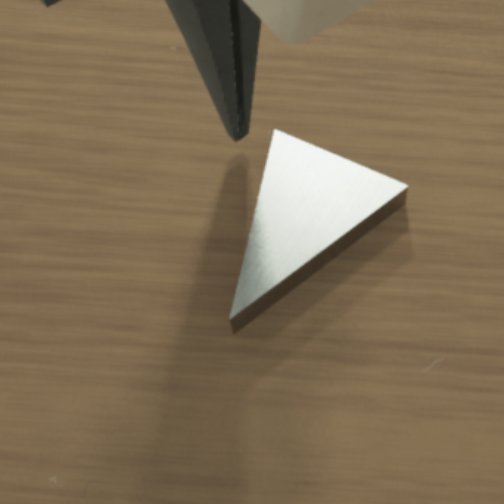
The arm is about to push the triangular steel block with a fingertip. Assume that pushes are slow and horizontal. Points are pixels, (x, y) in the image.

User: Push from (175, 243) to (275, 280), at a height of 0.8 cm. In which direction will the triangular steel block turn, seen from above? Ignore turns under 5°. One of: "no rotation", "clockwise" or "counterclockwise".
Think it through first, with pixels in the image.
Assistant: In the image, it goes mostly right.
The center of mass is at (307, 215).
The push's line passes below the center of mass.
Pushing right, below the center of mass, turns it counterclockwise.
Answer: counterclockwise
